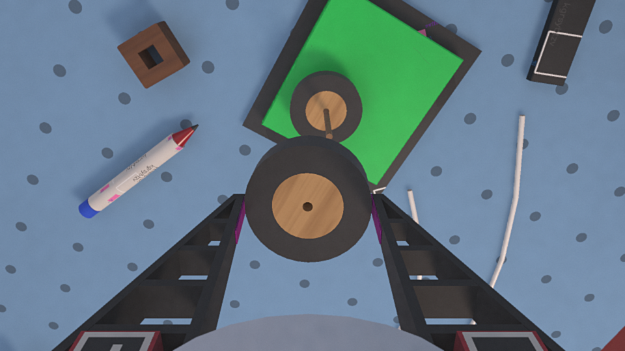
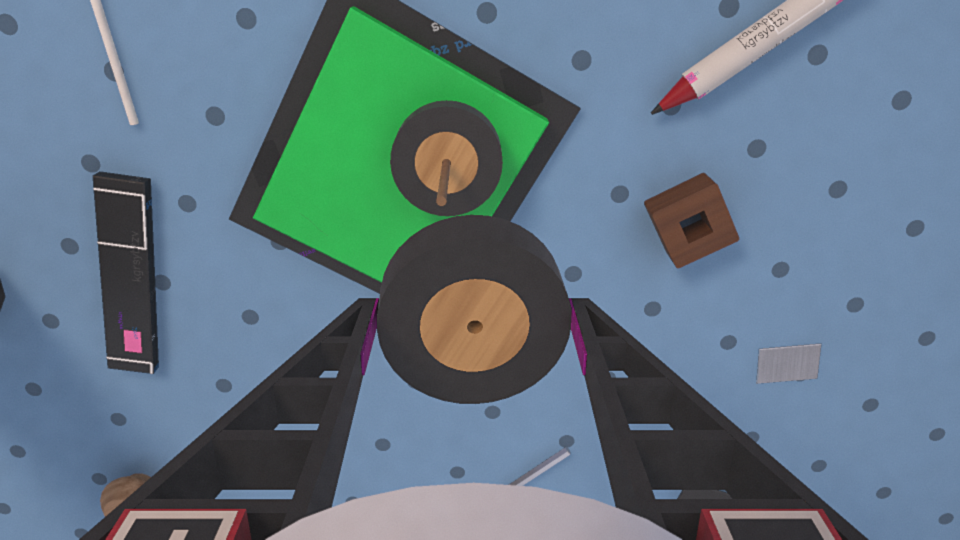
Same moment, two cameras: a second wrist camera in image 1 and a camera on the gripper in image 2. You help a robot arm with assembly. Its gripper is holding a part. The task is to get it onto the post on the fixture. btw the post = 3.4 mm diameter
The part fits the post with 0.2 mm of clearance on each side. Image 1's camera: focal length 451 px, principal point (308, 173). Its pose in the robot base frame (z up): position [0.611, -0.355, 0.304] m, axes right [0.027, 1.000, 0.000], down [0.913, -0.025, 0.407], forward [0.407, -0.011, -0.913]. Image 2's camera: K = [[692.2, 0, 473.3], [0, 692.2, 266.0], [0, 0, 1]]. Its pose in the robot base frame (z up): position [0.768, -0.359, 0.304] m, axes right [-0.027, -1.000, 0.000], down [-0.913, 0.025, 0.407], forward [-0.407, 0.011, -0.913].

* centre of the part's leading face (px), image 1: (309, 191)
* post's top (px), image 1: (329, 136)
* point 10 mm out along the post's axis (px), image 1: (330, 143)
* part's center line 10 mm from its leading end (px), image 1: (308, 202)
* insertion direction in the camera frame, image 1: [0.00, -0.41, 0.91]
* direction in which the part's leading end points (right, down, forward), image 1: [0.06, -0.34, 0.94]
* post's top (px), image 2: (441, 201)
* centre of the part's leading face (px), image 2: (471, 296)
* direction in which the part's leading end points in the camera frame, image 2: [-0.06, -0.47, 0.88]
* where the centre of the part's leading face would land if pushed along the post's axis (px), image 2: (472, 206)
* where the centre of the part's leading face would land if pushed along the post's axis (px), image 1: (309, 133)
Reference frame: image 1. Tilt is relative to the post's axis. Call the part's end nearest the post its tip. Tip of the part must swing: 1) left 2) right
1
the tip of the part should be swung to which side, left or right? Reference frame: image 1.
left
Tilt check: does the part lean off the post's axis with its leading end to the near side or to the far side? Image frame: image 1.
far side
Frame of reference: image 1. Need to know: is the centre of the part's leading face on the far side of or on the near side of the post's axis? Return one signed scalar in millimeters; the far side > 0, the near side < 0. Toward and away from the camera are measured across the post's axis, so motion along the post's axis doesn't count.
-2.7
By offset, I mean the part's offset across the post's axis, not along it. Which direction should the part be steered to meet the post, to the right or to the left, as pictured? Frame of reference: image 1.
It should be steered to the right.
